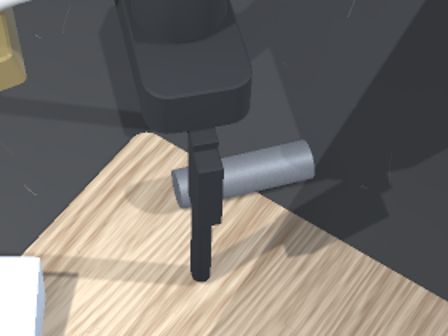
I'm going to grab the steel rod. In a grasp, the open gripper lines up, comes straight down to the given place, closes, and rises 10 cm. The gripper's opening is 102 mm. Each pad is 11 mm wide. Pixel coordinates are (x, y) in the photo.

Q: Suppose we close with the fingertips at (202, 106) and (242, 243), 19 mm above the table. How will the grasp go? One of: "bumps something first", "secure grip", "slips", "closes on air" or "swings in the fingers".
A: slips
